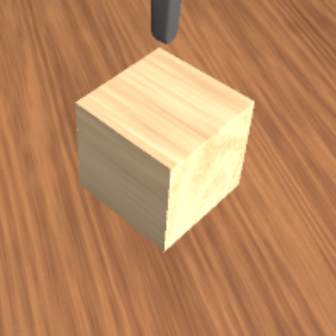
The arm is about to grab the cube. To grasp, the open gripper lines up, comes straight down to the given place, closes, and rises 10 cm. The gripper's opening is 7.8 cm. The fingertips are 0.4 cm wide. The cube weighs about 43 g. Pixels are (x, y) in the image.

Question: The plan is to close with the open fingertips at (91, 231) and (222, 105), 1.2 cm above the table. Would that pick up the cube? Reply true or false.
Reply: true
